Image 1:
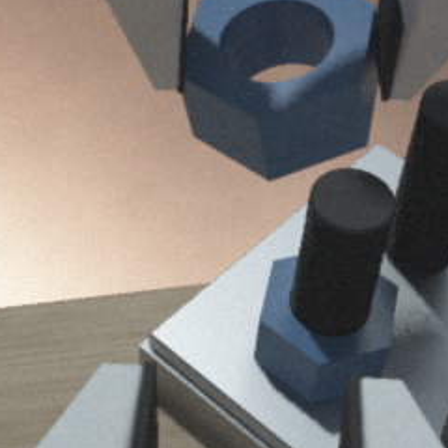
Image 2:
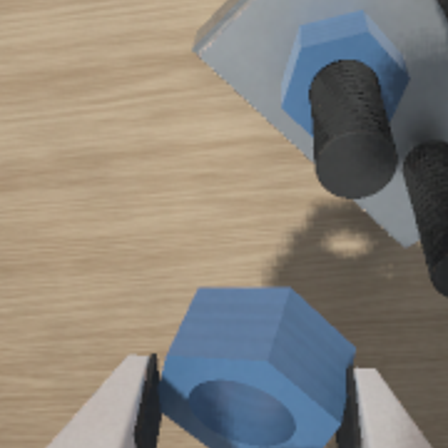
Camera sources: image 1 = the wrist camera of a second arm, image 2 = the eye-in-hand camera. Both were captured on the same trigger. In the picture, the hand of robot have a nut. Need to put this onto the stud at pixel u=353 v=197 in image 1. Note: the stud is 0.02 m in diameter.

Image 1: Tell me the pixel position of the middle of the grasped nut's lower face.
(287, 104)
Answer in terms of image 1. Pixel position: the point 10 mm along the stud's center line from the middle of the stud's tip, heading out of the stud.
(360, 166)
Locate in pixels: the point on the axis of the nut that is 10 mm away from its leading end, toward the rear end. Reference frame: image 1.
(281, 66)
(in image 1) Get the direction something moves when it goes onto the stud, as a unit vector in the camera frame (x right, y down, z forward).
[-0.08, 0.69, 0.72]
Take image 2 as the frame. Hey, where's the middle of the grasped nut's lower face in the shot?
(265, 342)
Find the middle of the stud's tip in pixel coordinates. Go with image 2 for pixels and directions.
(356, 167)
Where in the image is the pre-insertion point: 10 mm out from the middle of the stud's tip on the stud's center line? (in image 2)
(360, 191)
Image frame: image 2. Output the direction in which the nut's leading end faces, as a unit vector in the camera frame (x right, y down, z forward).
[0.27, -0.66, 0.70]
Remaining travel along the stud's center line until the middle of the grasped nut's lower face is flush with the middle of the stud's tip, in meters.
0.0426 m
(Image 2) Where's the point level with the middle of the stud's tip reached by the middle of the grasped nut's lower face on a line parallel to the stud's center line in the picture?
(269, 215)
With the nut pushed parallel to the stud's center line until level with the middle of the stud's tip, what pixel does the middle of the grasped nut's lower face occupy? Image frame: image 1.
(266, 249)
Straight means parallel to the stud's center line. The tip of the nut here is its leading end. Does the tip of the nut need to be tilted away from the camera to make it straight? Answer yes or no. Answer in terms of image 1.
no
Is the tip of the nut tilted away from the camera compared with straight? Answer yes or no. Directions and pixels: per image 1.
yes
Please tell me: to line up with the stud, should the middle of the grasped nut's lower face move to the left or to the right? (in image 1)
right
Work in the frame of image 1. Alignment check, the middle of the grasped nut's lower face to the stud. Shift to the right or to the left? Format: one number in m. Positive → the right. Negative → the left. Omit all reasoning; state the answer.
0.0163
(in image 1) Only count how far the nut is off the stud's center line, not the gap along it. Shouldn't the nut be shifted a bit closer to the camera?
No
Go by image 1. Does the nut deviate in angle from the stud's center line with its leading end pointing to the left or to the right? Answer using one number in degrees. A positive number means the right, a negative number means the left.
12
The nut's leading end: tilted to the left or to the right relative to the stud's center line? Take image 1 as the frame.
right
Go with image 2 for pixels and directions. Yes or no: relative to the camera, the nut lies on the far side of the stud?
Yes
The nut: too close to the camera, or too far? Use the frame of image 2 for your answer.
Too far
